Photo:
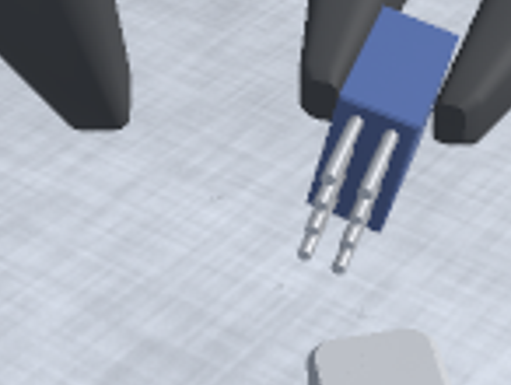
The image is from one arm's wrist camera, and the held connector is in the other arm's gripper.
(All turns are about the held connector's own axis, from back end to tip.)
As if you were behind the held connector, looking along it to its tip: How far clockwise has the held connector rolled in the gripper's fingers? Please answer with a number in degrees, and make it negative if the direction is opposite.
-15
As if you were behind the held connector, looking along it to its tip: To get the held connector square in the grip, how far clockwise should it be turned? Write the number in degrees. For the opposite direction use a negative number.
15
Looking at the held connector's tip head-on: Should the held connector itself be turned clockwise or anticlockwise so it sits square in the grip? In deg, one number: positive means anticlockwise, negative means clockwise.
15
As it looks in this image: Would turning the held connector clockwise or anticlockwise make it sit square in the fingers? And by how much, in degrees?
anticlockwise, 15 degrees
